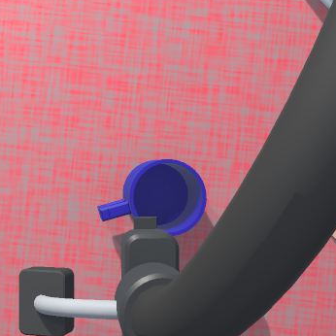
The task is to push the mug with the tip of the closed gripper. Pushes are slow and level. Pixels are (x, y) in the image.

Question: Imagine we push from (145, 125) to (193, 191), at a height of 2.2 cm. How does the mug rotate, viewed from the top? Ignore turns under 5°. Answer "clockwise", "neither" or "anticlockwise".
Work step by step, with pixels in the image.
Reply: In the image, it goes mostly down.
The center of mass is at (155, 197).
The push's line passes right of the center of mass.
Pushing down, right of the center of mass, turns it clockwise.
Answer: clockwise
